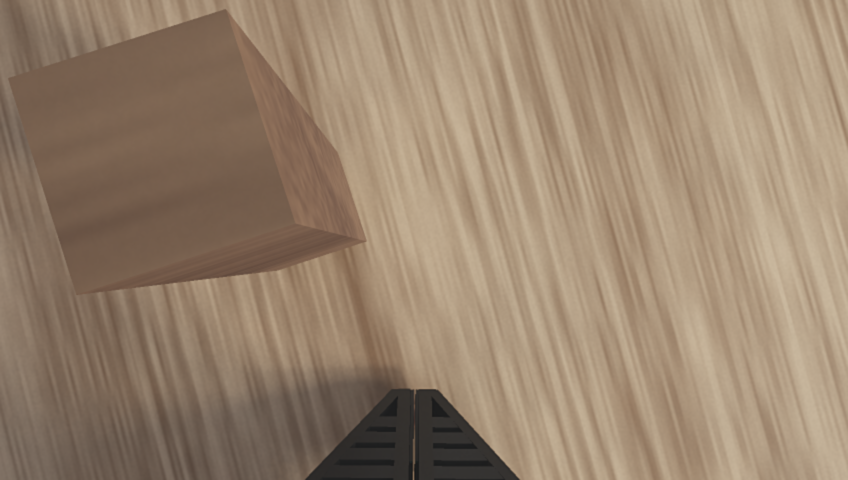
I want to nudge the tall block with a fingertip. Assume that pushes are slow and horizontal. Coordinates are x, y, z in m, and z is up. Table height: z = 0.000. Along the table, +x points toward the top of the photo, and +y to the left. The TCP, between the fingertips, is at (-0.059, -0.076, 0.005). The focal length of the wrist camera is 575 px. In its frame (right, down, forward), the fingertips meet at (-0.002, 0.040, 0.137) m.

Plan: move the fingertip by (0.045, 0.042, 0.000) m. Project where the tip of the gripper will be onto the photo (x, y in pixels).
(237, 219)

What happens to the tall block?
It slides, and turns clockwise by about 55° (seen from above).
